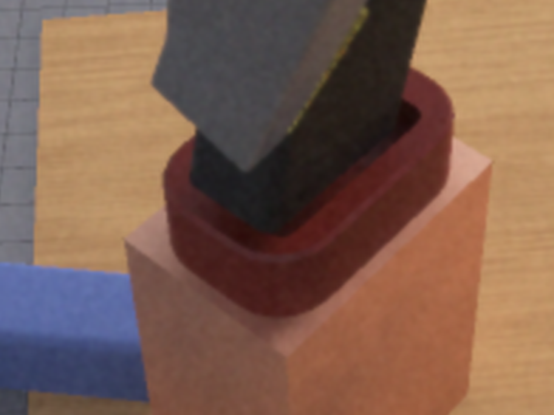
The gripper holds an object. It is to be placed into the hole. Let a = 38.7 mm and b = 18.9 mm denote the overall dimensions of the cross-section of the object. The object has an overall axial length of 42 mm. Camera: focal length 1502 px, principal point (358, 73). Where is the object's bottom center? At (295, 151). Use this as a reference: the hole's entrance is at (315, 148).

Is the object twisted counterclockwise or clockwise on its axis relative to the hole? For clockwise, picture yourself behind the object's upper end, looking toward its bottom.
counterclockwise

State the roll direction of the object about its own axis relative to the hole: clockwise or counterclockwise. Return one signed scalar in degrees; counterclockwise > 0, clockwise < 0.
3.6

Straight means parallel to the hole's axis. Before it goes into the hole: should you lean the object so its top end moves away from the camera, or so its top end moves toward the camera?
toward

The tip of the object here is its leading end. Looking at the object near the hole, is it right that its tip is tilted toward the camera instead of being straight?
Yes

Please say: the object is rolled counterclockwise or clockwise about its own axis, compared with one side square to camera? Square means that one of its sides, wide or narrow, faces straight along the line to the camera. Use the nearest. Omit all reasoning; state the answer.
clockwise

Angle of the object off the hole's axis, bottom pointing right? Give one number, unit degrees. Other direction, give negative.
-9.2

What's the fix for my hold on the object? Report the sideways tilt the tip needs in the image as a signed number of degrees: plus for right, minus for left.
9.2°

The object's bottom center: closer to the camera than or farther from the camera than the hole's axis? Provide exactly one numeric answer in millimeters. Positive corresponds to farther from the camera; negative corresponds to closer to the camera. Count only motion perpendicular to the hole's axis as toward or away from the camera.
-3.9

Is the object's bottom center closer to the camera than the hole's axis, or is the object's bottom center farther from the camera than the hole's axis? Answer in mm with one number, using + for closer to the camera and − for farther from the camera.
3.9

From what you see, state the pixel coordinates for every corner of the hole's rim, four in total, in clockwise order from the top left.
(197, 184), (344, 64), (428, 113), (283, 243)

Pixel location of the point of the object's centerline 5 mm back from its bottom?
(299, 131)

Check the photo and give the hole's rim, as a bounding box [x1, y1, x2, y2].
[197, 64, 428, 243]

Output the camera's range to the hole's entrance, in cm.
27.1 cm

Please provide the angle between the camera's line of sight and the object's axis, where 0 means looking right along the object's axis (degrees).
45.5 degrees

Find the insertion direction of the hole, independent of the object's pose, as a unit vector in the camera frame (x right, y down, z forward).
[-0.01, 0.71, 0.70]

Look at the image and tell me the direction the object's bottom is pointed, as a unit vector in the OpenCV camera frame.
[-0.17, 0.74, 0.66]

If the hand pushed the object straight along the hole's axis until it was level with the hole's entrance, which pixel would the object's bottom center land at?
(295, 165)

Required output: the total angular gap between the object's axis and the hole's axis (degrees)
9.6 degrees
